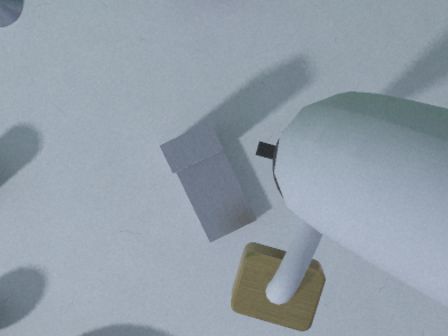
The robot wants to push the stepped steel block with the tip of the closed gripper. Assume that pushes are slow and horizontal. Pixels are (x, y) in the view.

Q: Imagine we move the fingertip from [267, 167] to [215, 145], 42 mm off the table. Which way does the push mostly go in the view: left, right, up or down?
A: left

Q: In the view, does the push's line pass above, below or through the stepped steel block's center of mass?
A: Above it

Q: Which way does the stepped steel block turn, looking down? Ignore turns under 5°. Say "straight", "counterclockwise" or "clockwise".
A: counterclockwise
